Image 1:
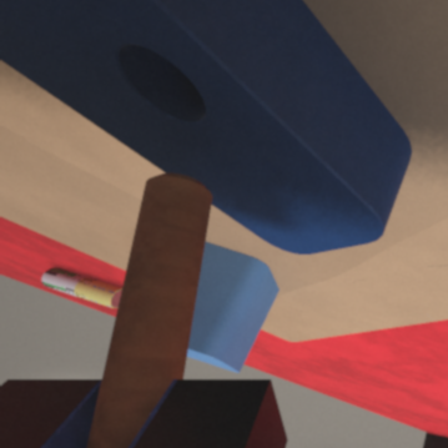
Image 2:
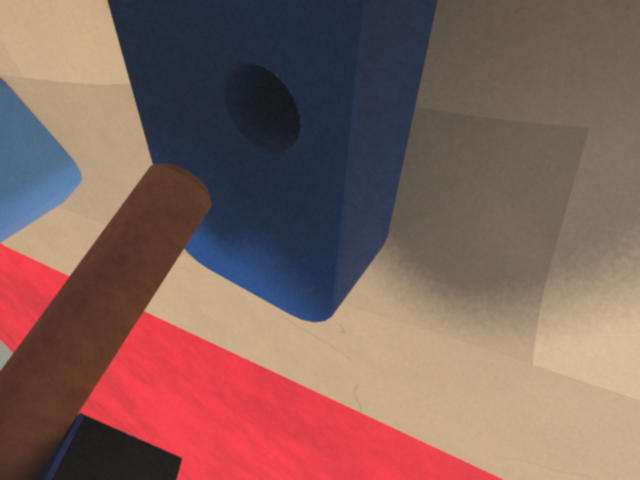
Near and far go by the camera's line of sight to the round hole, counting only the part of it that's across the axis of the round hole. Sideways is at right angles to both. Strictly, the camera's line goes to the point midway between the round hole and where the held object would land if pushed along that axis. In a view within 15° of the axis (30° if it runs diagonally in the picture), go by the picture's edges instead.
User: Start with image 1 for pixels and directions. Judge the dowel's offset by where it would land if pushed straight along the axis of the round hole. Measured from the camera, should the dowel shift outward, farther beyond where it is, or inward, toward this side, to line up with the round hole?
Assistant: Inward
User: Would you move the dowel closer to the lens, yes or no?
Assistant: Yes
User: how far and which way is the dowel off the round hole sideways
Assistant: 10 mm right
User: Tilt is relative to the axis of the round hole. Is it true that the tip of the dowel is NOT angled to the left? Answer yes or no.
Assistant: no
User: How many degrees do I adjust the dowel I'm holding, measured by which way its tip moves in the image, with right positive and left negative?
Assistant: 19°
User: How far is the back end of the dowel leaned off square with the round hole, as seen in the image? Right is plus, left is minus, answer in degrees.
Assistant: 19°
